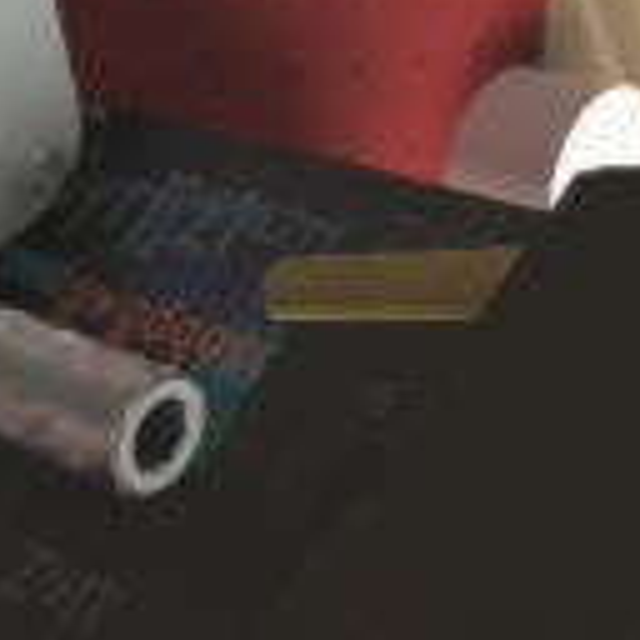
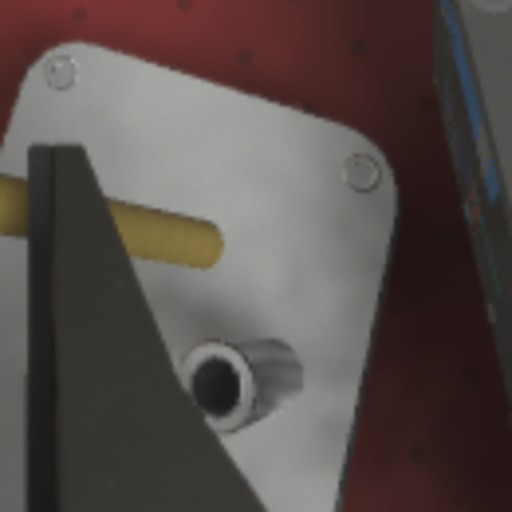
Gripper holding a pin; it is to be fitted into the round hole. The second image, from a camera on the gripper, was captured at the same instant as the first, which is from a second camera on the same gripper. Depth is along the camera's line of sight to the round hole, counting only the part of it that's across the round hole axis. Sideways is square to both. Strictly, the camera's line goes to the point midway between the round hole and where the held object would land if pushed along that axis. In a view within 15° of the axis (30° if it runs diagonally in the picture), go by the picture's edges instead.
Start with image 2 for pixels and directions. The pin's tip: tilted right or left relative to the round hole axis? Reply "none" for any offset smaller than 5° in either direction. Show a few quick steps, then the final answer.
Tip at [203, 244]
30 mm back along its center line: [43, 212]
If it were straight, that would be at [148, 221]
The difference has a component of 109.1 px left
At about 11.77 px/mm, that's 109.1 / 11.77 = 9.3 mm
Its rear end leans asin(9.3 / 30) = 18° that way, so its tip points right
Answer: Right
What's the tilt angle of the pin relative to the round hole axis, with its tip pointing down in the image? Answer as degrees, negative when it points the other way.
2
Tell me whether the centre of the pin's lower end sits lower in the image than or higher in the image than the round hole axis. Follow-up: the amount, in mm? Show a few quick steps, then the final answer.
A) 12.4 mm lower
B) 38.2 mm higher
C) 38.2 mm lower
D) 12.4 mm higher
Tip at [203, 244], round hole at [215, 386]
Gap along the axis ≈ 1.7 mm
Pushed straight in, it lands at [206, 245]
Its miss has a component of 141.7 px up in the image
Scale that way ≈ 11.44 px/mm
Offset = 141.7 / 11.44 = 12.4 mm
Answer: D
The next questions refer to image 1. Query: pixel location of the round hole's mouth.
[162, 434]
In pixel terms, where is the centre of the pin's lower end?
[287, 289]
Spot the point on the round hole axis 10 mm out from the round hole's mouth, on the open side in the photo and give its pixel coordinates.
[259, 473]
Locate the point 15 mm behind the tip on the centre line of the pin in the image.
[406, 286]
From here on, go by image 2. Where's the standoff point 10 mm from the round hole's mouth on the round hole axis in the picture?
[200, 390]
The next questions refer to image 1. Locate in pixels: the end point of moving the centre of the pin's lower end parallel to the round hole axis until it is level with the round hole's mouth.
[271, 284]
